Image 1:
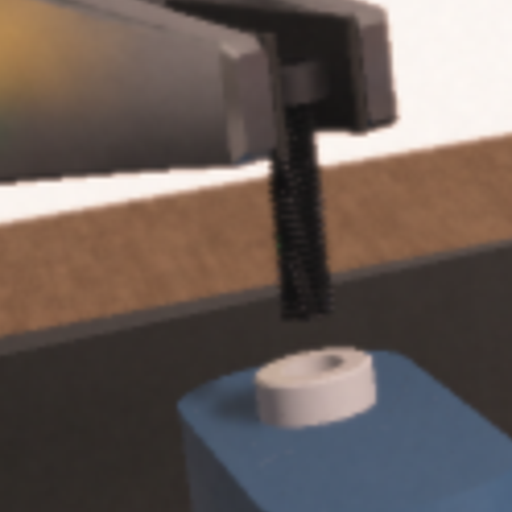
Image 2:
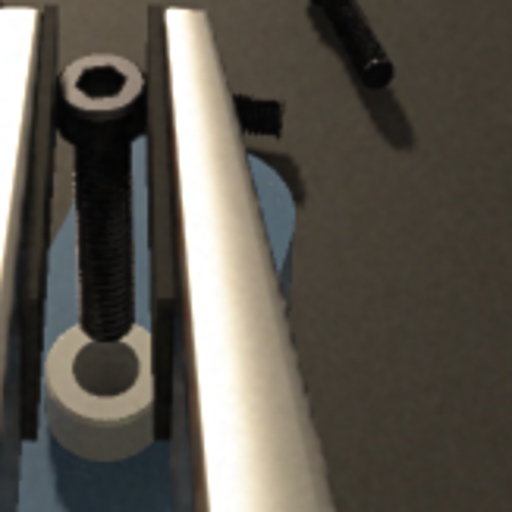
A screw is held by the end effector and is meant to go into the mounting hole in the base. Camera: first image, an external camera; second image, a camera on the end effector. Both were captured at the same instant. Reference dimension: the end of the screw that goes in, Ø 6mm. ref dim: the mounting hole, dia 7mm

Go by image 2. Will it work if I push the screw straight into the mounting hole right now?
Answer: Yes. It's lined up and straight, so push it straight in.
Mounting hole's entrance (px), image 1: (312, 365)
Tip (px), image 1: (307, 315)
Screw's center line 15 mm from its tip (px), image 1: (295, 181)
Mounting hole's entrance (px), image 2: (106, 367)
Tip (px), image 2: (107, 320)
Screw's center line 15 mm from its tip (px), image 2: (104, 196)
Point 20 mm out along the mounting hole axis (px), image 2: (109, 206)
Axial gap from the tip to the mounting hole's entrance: 5.8 mm
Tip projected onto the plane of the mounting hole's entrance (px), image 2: (106, 365)
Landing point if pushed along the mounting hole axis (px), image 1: (313, 366)
